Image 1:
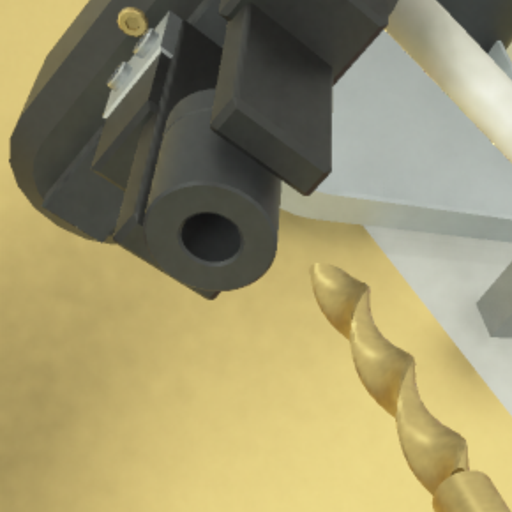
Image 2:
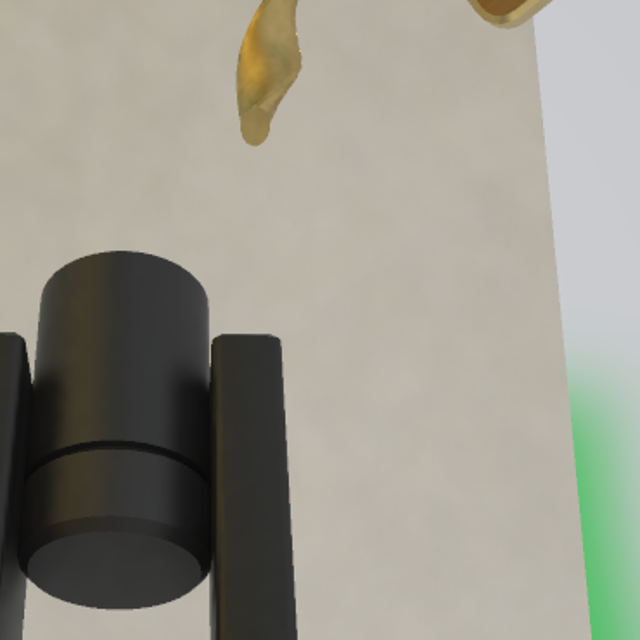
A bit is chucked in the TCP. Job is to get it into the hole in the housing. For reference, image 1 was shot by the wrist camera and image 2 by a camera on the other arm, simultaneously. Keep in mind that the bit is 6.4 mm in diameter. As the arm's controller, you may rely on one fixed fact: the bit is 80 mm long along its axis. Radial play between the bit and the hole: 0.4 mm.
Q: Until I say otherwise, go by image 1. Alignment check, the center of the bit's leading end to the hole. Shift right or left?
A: Left
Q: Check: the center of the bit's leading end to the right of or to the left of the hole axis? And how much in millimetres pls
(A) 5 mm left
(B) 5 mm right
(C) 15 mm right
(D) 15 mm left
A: C
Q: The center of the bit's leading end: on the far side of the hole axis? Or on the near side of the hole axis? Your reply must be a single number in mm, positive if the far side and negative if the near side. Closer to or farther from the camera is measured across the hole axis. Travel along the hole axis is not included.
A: -6
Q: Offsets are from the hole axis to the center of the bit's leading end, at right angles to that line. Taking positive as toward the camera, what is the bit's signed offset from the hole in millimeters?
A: +6 mm
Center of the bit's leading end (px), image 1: [332, 277]
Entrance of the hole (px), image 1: [211, 239]
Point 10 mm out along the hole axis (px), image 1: [204, 280]
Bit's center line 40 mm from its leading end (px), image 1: [446, 467]
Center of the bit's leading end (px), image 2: [255, 126]
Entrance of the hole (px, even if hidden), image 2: [125, 304]
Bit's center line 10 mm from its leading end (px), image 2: [273, 46]
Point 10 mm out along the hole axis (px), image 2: [127, 228]
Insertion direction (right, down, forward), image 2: [0.00, 0.83, -0.56]
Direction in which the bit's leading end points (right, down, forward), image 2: [-0.21, 0.91, -0.37]
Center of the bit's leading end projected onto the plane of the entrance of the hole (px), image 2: [260, 237]
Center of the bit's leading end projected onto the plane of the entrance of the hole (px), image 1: [333, 218]
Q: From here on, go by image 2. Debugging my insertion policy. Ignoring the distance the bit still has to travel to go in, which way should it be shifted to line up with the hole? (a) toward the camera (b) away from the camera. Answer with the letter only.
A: b
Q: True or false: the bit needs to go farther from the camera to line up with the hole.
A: True
